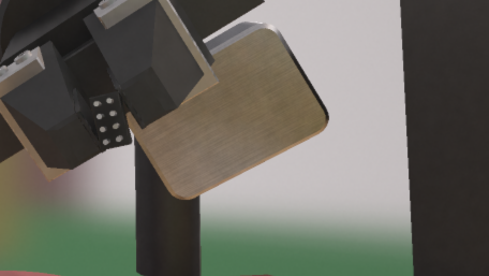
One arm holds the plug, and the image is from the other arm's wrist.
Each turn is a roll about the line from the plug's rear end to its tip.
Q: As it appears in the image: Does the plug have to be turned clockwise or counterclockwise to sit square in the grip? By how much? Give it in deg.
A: 18° counterclockwise
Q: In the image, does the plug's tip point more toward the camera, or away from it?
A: toward
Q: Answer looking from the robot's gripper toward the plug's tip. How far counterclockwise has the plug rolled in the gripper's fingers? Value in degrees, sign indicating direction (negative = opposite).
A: 18
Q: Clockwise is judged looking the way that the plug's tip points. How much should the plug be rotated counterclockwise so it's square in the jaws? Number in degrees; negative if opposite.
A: -18
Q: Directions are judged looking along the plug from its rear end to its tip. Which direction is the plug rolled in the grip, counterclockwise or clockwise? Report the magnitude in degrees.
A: 18° counterclockwise
